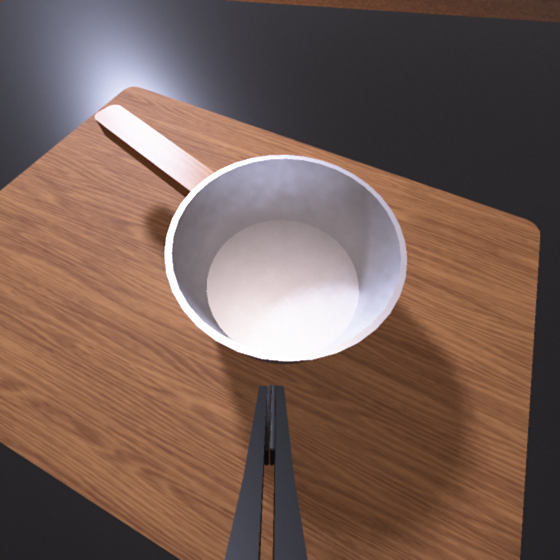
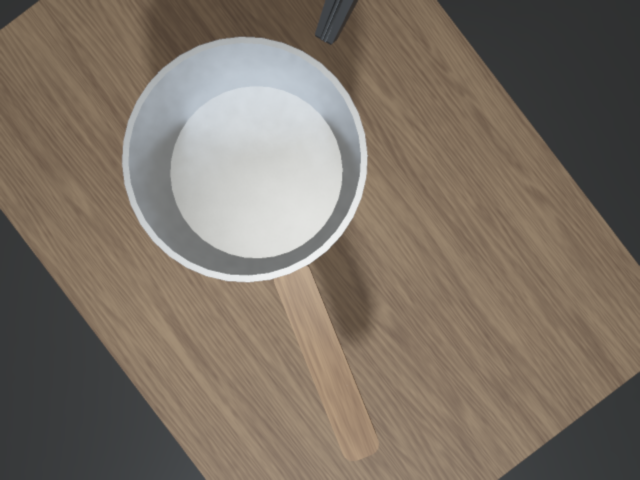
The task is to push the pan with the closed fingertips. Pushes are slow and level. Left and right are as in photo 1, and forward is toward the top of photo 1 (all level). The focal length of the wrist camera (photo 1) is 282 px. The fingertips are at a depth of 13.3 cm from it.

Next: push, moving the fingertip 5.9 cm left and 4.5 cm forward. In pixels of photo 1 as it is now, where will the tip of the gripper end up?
(162, 300)

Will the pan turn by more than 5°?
Yes.

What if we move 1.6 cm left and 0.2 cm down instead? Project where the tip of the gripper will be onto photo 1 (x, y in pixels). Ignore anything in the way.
(237, 392)

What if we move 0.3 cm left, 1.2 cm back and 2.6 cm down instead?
(265, 420)

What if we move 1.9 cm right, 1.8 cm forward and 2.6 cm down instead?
(304, 362)

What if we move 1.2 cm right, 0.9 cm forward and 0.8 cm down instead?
(295, 375)

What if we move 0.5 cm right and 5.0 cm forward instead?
(281, 294)

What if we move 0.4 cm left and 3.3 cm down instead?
(263, 397)

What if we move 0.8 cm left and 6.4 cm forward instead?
(259, 271)
